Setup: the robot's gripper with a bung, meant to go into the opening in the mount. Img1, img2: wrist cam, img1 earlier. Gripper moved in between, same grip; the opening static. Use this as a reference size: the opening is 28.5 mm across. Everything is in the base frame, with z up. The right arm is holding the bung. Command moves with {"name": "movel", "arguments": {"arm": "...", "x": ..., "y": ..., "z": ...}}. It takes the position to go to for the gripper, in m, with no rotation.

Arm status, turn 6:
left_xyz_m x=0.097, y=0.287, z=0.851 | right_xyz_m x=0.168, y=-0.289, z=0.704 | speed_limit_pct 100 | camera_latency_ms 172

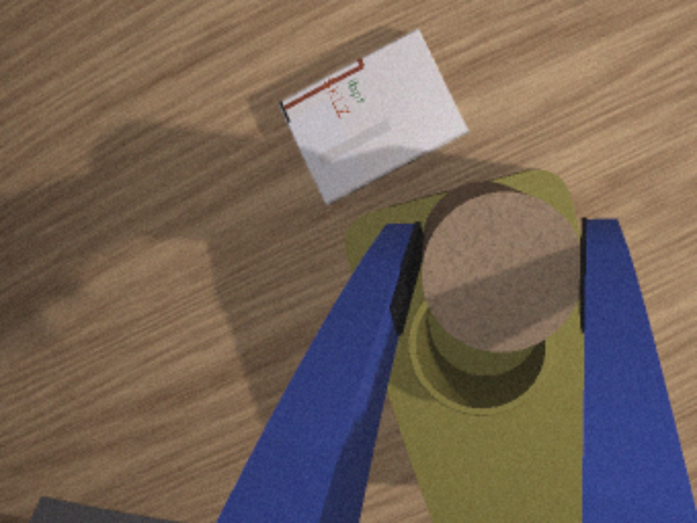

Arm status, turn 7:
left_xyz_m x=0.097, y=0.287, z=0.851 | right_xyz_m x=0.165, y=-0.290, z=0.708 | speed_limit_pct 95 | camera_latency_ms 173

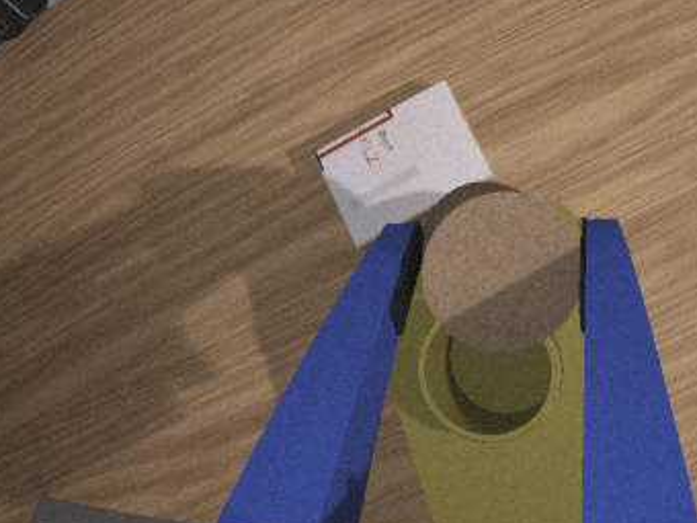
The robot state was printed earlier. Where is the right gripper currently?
x=0.165, y=-0.290, z=0.708

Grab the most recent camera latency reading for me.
173 ms
